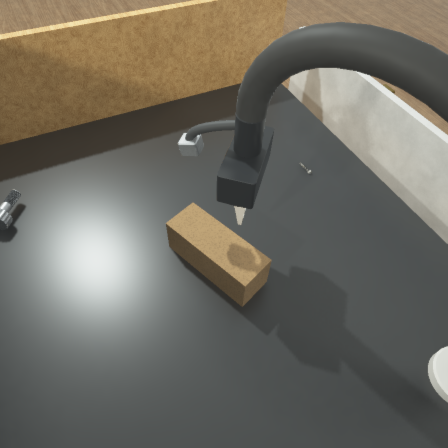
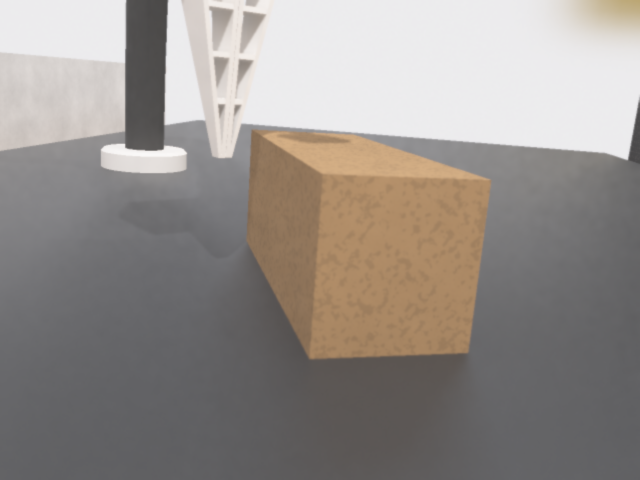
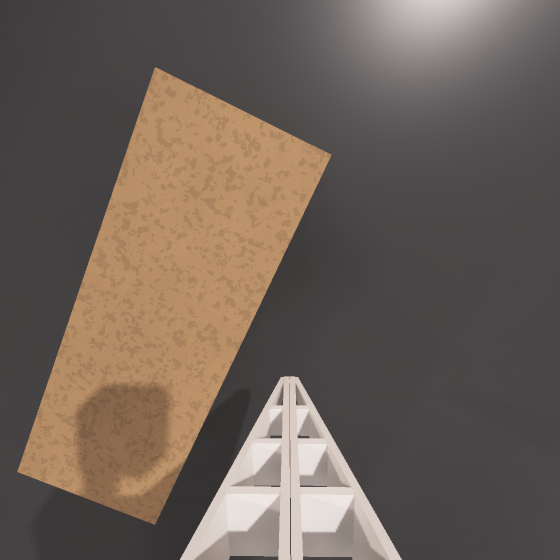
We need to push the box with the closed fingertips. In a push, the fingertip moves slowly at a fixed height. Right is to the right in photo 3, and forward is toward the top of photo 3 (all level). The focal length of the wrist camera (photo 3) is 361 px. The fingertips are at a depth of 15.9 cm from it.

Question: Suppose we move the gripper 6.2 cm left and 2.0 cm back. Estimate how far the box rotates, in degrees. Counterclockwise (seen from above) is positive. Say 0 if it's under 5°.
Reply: -15
